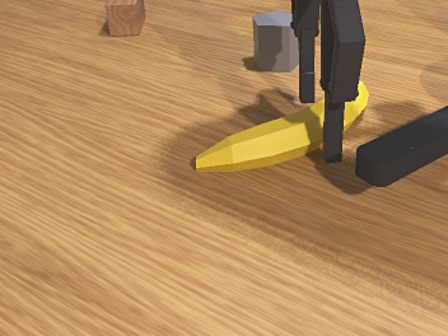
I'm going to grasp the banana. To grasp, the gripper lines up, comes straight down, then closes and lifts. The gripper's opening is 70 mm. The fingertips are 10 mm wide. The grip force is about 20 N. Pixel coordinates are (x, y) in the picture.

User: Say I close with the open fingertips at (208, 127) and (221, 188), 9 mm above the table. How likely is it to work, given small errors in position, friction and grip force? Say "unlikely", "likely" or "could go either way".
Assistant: could go either way
